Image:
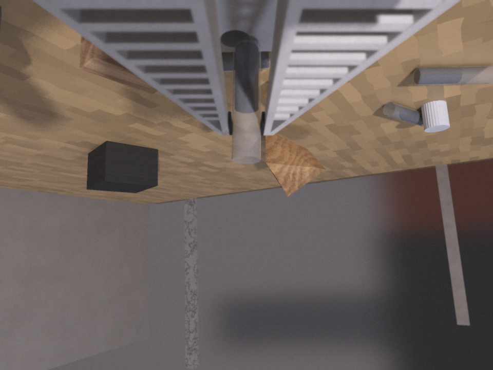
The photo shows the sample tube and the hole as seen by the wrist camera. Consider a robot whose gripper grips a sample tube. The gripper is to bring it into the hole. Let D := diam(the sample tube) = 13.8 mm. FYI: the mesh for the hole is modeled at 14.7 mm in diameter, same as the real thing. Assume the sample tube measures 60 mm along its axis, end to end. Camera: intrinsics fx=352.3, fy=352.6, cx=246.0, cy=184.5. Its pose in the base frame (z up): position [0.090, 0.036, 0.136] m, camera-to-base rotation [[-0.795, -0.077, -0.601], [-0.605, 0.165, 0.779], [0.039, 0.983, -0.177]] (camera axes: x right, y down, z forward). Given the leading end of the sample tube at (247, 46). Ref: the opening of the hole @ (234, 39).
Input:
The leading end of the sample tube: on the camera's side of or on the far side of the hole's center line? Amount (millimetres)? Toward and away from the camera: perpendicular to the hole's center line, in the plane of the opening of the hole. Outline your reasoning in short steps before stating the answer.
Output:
Tip at (247, 46), hole at (234, 39)
Gap along the axis ≈ 2.2 mm
Pushed straight in, it lands at (246, 42)
Its miss has a component of 3.8 px away from the camera
Scale that way ≈ 1.15 px/mm
Offset = 3.8 / 1.15 = 3.3 mm
Answer: 3.3 mm to the far side
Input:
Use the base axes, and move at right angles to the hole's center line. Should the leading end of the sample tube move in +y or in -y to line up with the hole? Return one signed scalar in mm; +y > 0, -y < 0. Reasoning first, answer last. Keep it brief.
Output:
Move right ≈ -5.9 mm, along [-0.79, -0.61, 0.00]
Move away from the camera ≈ -3.3 mm, along [-0.61, 0.79, 0.00]
y: -5.9 × -0.61 + -3.3 × 0.79 = 1.0 mm
Answer: 1.0
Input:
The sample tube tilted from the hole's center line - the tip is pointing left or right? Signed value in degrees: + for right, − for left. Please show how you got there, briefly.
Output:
Tip at (247, 46)
50 mm back along its center line: (246, 140)
If it were straight, that would be at (251, 141)
The difference has a component of 4.8 px left
At about 2.08 px/mm, that's 4.8 / 2.08 = 2.3 mm
Its back end leans asin(2.3 / 50) = 3° that way, so its tip points right
Answer: 3
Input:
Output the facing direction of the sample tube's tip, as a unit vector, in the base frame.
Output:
[-0.05, -0.01, -1.00]
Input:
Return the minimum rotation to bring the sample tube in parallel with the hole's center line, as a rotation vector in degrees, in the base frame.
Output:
[1, -3, 0]
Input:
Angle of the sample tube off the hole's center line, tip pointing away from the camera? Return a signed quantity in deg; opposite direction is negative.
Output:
1
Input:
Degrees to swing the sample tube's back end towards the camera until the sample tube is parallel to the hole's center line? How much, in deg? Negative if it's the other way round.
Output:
-1
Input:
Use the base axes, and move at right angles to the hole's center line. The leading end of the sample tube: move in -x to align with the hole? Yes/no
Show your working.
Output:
Move right ≈ -5.9 mm, along [-0.79, -0.61, 0.00]
Move away from the camera ≈ -3.3 mm, along [-0.61, 0.79, 0.00]
x: -5.9 × -0.79 + -3.3 × -0.61 = 6.7 mm
Answer: no
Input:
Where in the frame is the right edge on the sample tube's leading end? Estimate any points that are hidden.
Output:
(259, 46)
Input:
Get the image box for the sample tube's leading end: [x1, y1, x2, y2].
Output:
[234, 39, 259, 53]
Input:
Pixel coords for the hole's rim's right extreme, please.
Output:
(249, 38)
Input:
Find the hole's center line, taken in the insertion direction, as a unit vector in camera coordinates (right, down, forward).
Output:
[-0.04, -0.98, 0.18]
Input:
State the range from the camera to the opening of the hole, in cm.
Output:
19.0 cm
